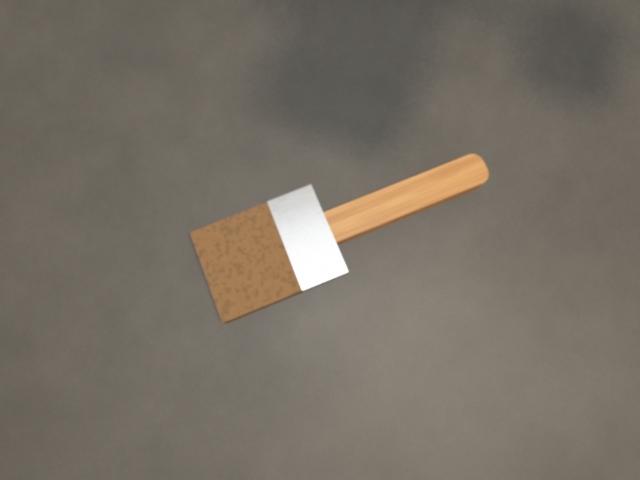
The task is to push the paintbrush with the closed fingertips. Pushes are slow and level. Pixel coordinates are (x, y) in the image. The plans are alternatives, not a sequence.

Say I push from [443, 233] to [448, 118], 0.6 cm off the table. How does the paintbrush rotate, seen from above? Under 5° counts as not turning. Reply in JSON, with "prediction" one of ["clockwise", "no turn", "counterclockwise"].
{"prediction": "counterclockwise"}

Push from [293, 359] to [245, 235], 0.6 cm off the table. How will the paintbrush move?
It slides, and turns clockwise by about 25° (seen from above).

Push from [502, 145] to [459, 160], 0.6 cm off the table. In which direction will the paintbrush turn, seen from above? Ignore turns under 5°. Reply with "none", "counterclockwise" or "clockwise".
none

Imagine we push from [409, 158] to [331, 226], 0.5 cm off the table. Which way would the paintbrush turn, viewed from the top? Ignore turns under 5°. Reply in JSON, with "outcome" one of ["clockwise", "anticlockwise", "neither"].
{"outcome": "clockwise"}

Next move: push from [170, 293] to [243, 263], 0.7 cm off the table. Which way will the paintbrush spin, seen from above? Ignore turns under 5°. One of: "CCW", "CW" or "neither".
neither

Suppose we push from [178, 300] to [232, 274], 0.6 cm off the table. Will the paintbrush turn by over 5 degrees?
No

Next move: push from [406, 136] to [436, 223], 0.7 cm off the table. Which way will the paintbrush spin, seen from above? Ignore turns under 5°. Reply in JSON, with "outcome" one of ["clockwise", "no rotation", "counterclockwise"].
{"outcome": "clockwise"}

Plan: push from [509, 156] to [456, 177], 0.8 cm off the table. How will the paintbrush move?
It slides along with almost no turn.
